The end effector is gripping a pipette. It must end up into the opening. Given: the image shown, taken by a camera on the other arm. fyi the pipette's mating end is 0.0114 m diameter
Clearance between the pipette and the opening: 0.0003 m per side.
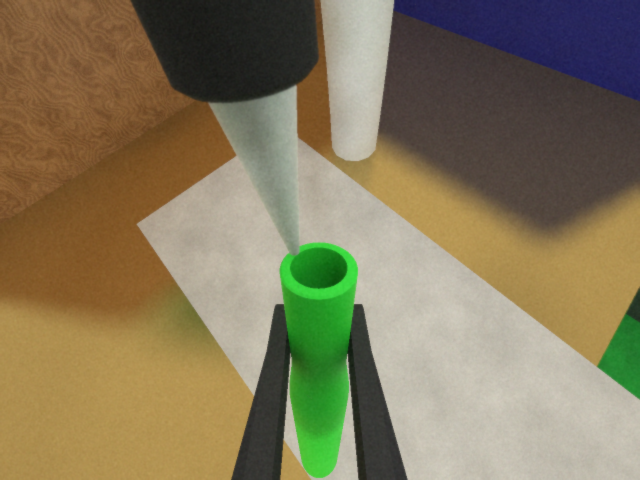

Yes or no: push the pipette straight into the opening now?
No. Swing the pipette's tail end 6° right and 10° away from the camera, pivoting on its tip. Shift the pipette 5.0 mm right and 4.1 mm toward the camera. Then push it straight in.
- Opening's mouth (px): (318, 266)
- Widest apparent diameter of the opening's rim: 57 px
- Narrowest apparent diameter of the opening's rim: 41 px
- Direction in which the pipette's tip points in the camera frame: [0.09, 0.64, 0.77]
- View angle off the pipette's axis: 39°

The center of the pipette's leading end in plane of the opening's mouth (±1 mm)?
Yes
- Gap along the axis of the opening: 0.9 mm
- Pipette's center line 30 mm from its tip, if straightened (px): (281, 97)
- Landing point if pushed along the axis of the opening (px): (294, 254)
